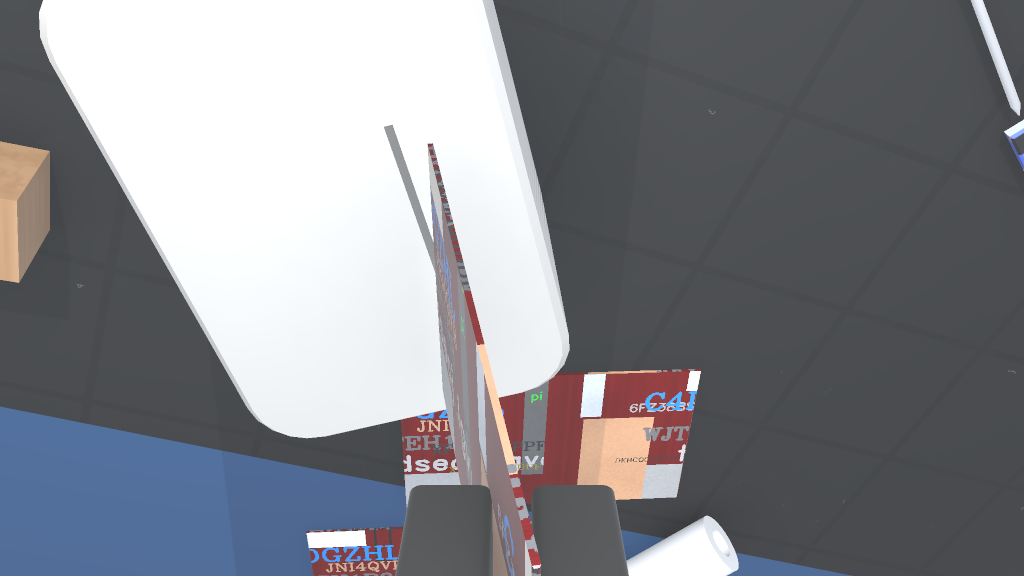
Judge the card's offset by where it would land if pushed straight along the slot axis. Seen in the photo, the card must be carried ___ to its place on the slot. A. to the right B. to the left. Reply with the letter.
B
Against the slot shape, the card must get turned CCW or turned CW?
CCW
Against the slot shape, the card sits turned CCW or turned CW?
CW
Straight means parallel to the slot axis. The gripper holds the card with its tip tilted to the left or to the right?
The tip is tilted to the left.
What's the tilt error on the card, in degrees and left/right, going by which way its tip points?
6° left
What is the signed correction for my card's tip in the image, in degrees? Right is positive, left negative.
6°
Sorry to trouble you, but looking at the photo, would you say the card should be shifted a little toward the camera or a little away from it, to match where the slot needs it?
toward
